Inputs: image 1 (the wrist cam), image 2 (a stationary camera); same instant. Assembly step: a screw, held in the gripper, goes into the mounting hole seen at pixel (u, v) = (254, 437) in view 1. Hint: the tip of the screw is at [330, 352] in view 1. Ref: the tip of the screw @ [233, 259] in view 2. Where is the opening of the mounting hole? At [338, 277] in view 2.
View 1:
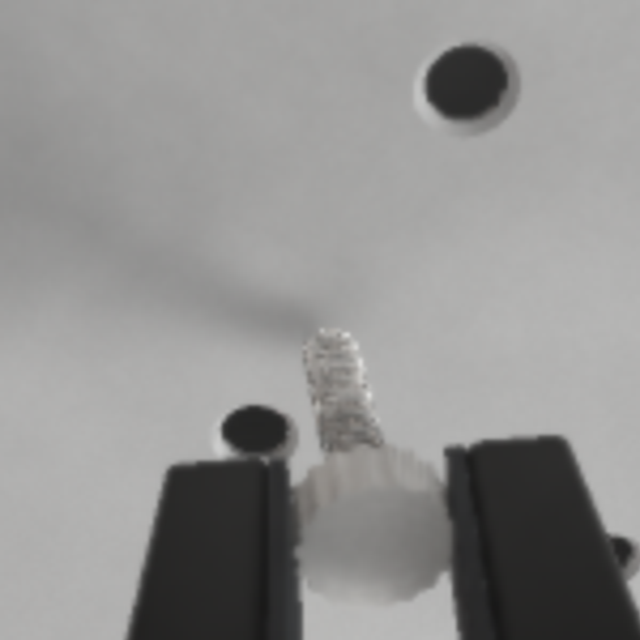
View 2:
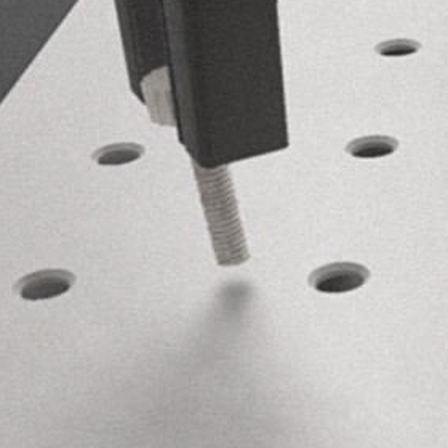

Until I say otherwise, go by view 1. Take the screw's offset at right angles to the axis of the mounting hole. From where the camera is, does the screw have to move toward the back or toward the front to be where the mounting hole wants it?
back

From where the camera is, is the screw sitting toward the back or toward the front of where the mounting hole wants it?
front

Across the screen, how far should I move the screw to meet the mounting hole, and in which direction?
7 mm to the left

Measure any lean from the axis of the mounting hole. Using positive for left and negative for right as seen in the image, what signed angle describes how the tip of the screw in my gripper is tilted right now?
6°

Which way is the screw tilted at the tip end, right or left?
Left

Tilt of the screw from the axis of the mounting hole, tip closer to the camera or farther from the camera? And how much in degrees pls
farther, 4°

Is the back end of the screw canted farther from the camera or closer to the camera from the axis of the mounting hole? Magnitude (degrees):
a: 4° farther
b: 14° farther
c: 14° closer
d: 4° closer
d
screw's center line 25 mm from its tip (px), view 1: [374, 538]
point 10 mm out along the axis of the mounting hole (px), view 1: [253, 511]
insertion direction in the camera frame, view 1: [-0.02, -0.64, 0.77]
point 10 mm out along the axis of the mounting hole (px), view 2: [331, 210]
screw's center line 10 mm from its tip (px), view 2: [217, 190]
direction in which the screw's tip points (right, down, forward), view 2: [0.16, 0.90, 0.40]
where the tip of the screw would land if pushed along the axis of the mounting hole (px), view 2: [236, 276]
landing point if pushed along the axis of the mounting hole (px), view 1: [329, 334]
